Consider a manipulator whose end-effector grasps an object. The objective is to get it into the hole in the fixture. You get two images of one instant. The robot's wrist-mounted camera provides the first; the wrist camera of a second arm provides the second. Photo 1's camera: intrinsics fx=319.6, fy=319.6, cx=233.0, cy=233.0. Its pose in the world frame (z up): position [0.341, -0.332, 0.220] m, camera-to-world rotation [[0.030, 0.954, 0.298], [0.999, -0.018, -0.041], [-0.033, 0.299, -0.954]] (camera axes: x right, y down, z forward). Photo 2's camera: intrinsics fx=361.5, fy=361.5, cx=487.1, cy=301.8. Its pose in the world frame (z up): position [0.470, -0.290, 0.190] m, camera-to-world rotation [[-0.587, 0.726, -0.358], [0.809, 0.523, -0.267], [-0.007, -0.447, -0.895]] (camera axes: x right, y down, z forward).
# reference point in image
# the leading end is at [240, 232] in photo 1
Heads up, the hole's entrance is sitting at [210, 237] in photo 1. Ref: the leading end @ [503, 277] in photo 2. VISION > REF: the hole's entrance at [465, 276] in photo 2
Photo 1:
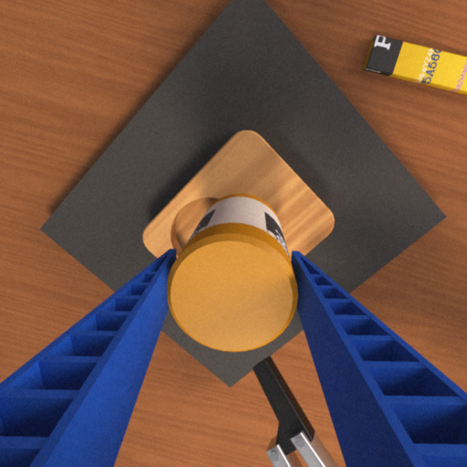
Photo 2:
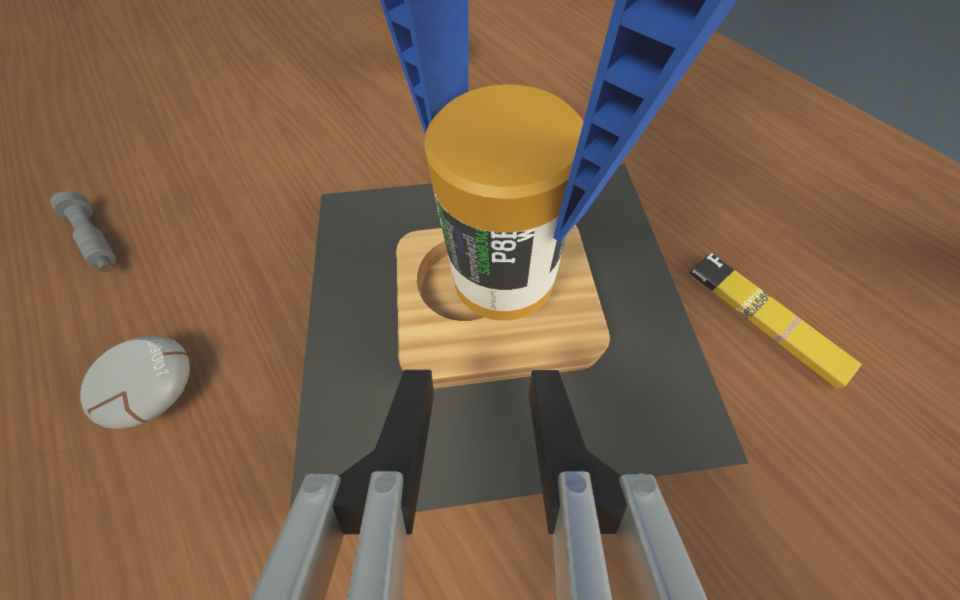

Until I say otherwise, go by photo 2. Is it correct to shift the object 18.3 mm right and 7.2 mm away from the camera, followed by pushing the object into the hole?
No. That move goes the wrong way. Move the object 18.3 mm left and 7.2 mm away from the camera. Then slide it straight in.
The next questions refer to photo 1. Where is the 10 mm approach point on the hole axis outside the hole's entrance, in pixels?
[208, 242]
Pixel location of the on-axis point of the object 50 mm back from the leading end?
[235, 266]
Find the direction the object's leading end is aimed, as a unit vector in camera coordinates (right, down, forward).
[0.06, -0.30, 0.95]
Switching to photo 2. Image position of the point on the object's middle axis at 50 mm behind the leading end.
[505, 201]
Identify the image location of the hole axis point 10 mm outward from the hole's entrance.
[464, 265]
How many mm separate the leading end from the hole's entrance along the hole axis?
9.6 mm
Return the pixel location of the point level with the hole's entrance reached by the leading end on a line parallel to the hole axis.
[503, 287]
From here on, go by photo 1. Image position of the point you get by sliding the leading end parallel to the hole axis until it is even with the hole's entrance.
[240, 227]
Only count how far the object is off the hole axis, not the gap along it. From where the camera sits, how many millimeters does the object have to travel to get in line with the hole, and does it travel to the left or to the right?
17.2 mm, to the left
